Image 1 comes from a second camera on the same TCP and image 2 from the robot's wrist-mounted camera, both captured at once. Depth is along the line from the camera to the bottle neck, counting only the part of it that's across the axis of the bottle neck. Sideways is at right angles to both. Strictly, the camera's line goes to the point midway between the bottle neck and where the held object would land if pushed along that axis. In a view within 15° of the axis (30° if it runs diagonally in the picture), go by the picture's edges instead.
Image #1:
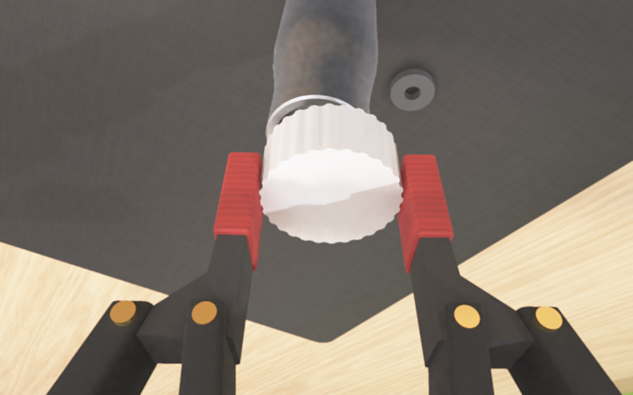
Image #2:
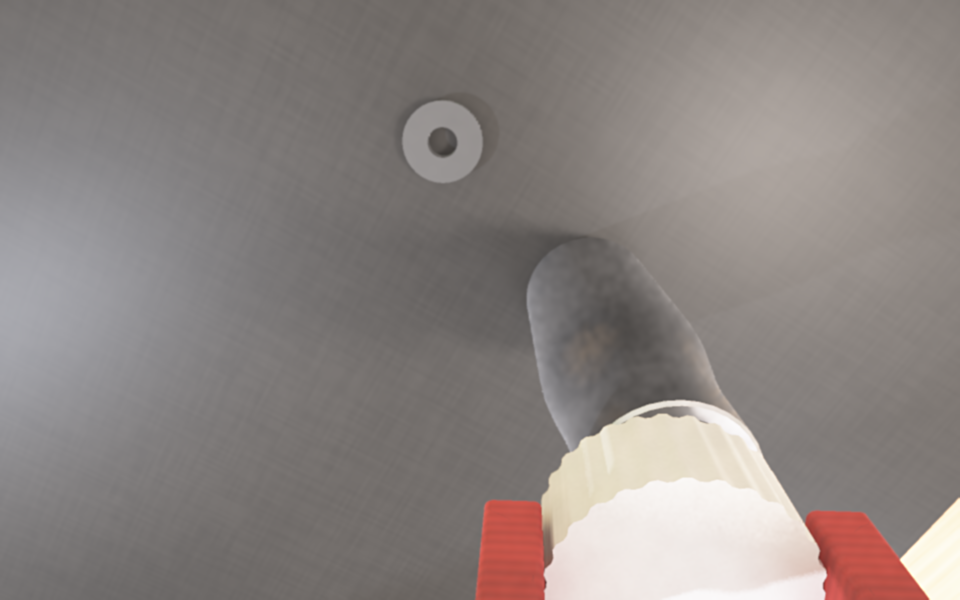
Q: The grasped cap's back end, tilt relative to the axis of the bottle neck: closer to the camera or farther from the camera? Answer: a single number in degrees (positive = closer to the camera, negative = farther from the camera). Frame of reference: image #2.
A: 1
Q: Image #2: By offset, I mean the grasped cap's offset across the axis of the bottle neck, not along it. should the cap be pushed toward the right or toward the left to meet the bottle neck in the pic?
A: toward the right
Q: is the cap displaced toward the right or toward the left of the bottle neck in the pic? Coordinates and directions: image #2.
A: toward the left
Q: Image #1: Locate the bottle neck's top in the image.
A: (317, 139)
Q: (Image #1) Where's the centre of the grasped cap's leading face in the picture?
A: (330, 157)
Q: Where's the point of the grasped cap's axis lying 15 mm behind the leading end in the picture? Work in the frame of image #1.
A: (330, 197)
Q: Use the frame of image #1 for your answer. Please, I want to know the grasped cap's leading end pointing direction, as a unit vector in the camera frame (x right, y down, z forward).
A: [0.01, -0.75, 0.66]
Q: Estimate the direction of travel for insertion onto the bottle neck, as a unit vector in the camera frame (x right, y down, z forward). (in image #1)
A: [0.07, -0.75, 0.66]
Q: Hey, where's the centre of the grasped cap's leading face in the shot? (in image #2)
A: (658, 519)
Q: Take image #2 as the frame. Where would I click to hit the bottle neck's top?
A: (672, 485)
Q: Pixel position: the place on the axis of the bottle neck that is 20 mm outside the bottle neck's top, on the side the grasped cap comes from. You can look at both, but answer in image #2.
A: (710, 569)
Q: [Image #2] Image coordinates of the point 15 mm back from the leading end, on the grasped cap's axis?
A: (679, 589)
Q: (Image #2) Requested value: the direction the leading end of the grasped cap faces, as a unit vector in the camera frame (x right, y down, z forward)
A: [0.07, -0.32, 0.94]
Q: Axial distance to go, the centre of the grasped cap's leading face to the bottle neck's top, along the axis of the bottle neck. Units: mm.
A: 8.0 mm
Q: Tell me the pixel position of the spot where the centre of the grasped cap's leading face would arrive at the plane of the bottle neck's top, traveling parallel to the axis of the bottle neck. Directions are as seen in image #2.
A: (647, 489)
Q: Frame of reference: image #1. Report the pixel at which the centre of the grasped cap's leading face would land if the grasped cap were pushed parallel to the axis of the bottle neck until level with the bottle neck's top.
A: (331, 138)
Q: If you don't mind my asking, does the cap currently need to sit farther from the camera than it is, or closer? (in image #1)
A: farther
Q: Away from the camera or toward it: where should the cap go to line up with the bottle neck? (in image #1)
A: Away from it
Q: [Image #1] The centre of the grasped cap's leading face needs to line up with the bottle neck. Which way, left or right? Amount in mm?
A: Left, 4.1 mm
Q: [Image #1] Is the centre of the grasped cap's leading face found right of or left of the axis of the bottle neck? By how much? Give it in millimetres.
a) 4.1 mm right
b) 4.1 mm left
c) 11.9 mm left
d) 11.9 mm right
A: a
